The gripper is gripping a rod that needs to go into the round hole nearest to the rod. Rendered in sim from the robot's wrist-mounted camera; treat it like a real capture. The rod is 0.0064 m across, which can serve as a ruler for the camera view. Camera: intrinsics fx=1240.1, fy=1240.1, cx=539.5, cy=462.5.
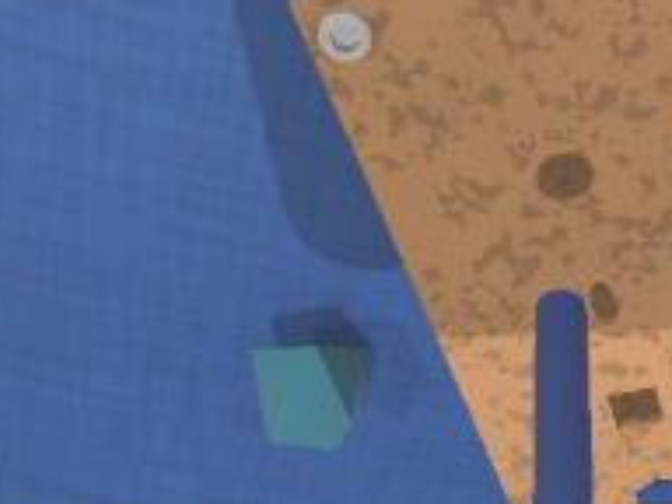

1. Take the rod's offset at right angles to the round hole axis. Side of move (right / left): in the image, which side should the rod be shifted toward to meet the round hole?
Right

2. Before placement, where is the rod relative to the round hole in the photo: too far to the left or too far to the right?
It's too far to the left.
